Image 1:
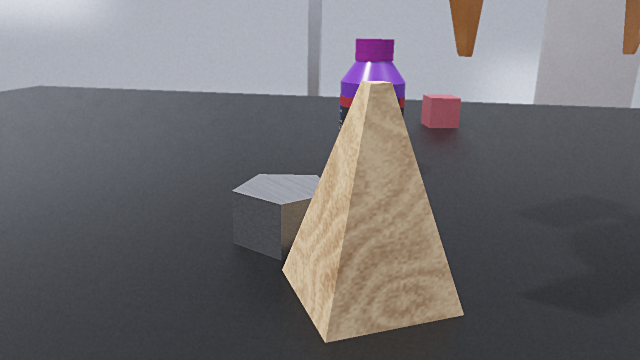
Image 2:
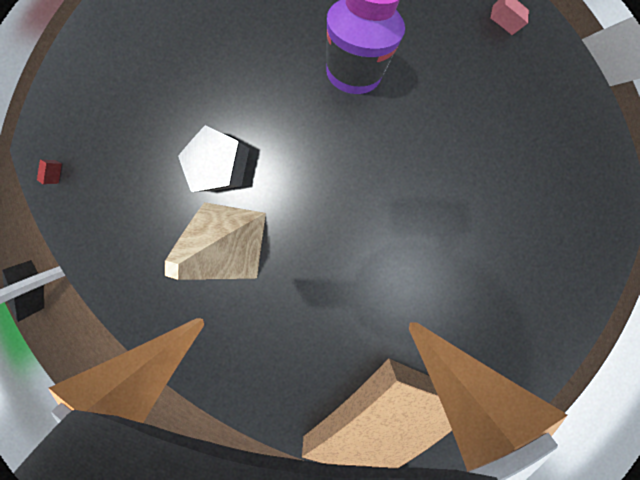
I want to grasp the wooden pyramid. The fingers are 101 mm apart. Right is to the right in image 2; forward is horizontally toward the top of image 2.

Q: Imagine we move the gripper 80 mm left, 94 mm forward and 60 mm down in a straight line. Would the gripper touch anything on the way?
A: Yes
